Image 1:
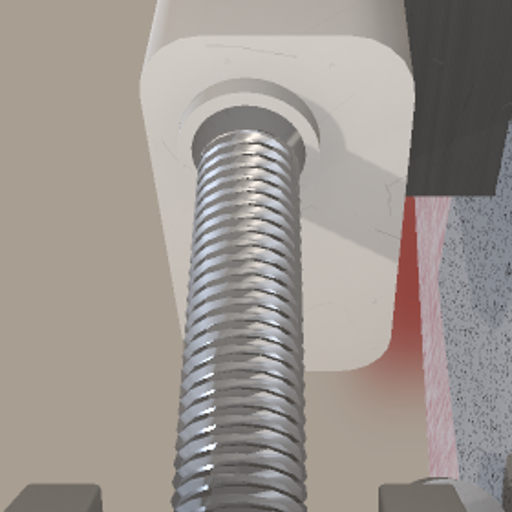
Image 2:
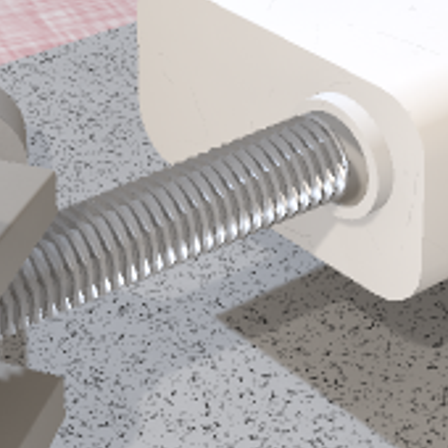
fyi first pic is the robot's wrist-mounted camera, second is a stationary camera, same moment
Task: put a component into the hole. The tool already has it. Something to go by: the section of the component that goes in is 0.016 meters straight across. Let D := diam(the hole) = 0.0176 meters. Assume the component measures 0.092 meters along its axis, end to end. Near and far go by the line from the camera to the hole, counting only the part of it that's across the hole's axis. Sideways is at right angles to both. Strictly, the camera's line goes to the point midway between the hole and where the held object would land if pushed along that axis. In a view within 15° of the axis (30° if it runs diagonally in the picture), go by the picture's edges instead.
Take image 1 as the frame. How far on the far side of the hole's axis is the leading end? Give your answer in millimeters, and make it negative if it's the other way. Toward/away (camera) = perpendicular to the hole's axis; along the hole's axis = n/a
+1.7
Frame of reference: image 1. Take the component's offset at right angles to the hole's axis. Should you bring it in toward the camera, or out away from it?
In toward the camera
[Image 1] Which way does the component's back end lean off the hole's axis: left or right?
right
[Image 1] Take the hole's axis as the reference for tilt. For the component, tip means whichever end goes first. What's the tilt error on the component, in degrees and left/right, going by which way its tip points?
2° left
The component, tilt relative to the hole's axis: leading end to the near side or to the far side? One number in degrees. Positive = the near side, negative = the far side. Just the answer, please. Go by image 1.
+3
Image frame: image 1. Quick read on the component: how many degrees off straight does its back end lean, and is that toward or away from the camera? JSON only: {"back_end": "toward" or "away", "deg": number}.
{"back_end": "away", "deg": 3}
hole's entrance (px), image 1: [248, 154]
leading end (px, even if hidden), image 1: [248, 166]
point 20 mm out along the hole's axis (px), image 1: [242, 243]
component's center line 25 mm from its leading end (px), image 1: [245, 288]
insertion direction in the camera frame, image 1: [0.00, -0.78, 0.63]
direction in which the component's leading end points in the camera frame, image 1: [-0.03, -0.81, 0.58]
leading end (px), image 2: [321, 155]
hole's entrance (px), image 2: [331, 158]
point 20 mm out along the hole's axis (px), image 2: [244, 196]
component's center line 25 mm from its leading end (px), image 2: [206, 201]
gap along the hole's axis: 0.6 mm
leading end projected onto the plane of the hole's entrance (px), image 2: [324, 154]
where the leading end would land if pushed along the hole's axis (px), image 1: [248, 163]
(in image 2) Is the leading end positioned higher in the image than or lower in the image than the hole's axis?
higher
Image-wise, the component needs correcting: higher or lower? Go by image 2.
Lower
